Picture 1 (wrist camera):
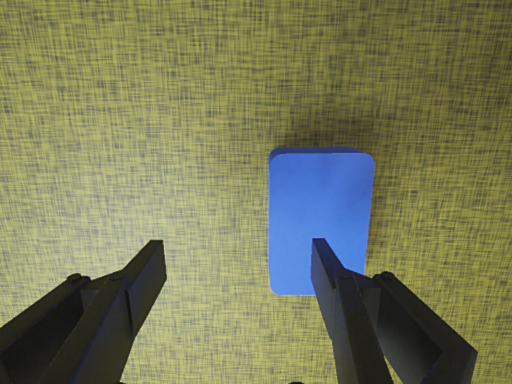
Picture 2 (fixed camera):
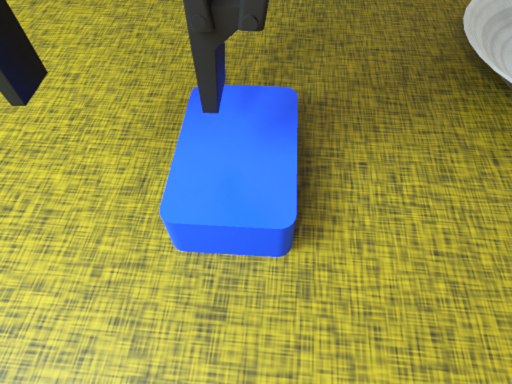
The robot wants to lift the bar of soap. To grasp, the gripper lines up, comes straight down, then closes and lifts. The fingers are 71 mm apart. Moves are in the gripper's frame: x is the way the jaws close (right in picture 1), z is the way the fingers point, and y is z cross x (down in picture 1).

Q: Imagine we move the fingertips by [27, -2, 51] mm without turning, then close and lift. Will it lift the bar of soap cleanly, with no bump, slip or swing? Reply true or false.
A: false
